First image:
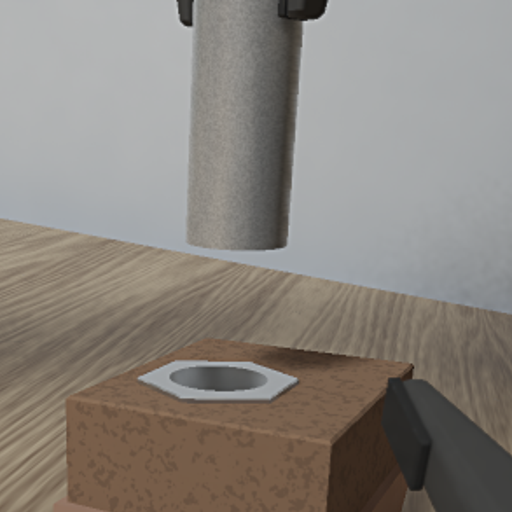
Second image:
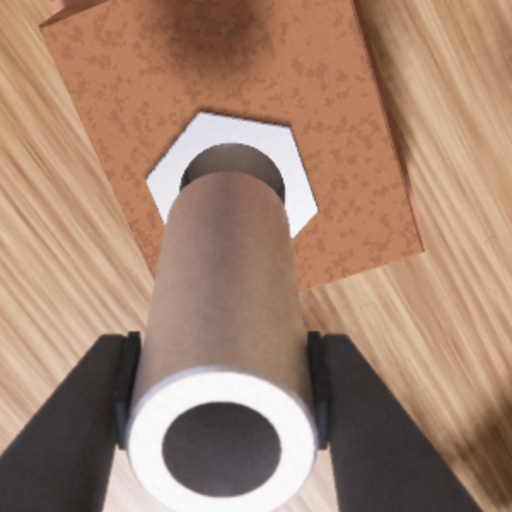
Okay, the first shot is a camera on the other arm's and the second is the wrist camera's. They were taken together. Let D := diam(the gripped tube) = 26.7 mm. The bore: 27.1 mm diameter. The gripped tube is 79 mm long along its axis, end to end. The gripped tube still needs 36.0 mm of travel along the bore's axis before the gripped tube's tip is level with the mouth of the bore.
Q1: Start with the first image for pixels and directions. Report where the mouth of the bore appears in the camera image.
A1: (218, 377)
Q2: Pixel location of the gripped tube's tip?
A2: (236, 243)
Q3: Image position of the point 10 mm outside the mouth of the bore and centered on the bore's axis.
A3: (220, 341)
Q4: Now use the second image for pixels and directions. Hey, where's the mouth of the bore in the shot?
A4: (232, 196)
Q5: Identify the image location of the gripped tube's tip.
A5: (227, 231)
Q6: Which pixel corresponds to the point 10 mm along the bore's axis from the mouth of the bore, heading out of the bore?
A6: (230, 209)
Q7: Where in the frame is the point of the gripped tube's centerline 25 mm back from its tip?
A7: (226, 282)
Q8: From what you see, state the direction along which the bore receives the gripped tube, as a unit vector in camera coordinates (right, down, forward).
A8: [0.03, -0.50, 0.86]
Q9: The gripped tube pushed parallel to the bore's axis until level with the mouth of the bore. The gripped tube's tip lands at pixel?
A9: (234, 179)
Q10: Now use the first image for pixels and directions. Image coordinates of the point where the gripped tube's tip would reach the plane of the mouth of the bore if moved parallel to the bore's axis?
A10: (230, 375)
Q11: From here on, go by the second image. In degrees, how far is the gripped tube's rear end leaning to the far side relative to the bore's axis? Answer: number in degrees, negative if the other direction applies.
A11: 1
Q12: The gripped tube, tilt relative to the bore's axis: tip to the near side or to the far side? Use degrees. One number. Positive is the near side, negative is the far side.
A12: 1
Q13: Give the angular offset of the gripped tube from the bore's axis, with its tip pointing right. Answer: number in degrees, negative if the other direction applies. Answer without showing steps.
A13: -2
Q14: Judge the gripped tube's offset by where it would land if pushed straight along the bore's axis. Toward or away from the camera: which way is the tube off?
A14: Toward the camera
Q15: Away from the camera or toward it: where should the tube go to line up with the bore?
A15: Away from it
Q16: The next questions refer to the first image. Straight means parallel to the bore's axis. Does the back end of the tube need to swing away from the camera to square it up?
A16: Yes
